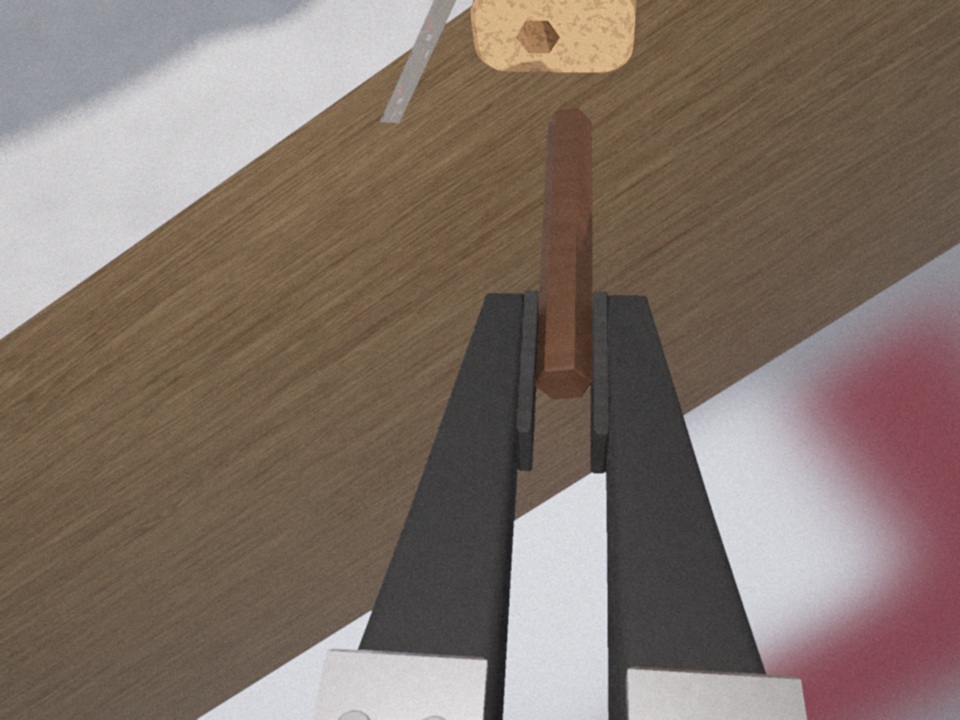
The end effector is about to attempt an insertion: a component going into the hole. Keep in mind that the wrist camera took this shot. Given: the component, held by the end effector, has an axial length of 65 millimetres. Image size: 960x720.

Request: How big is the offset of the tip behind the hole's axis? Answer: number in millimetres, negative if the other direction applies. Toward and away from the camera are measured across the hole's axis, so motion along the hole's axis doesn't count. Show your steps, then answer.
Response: Tip at (569, 124), hole at (537, 37)
Gap along the axis ≈ 22.1 mm
Pushed straight in, it lands at (578, 49)
Its miss has a component of 6.7 px away from the viewer
Scale that way ≈ 3.98 px/mm
Offset = 6.7 / 3.98 = 1.7 mm
=> +1.7
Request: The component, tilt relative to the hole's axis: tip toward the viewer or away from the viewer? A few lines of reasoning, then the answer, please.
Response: If it were straight, the component would be seen about 44° from end-on
It's seen about 35° from end-on
Its back end leans 44 - 35 = 9° toward the viewer, so its tip points away from the viewer
=> Away
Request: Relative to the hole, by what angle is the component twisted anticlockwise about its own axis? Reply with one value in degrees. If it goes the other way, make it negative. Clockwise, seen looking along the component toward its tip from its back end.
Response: +8
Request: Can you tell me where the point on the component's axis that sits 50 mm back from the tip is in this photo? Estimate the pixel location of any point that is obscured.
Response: (565, 311)
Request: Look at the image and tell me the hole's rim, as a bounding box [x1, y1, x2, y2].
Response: [516, 20, 558, 53]
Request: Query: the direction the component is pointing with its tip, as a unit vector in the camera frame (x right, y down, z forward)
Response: [0.08, -0.77, 0.63]
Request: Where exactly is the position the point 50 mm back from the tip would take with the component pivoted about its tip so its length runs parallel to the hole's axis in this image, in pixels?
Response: (543, 338)
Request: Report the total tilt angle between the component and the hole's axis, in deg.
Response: 10 degrees
